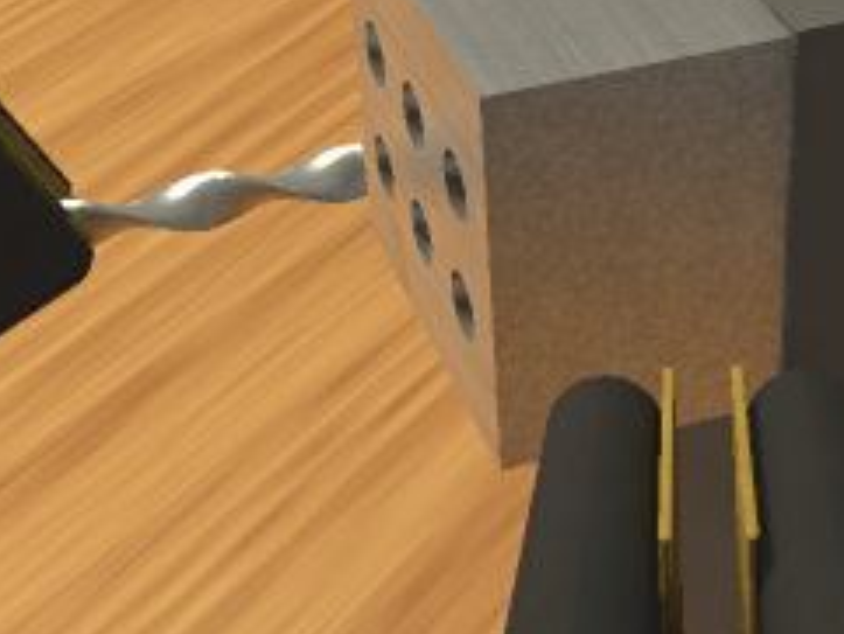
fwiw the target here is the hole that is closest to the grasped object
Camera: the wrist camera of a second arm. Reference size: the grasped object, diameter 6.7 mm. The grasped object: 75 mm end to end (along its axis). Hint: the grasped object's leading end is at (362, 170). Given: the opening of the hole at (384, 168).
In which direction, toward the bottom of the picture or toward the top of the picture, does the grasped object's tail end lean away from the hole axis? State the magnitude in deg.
0°
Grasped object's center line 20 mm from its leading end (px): (194, 203)
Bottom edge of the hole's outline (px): (392, 202)
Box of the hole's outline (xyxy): [375, 134, 394, 201]
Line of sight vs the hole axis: 79°
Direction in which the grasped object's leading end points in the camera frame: [0.93, -0.21, 0.31]
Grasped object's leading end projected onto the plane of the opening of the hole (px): (385, 166)
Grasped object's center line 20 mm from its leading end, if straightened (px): (194, 204)
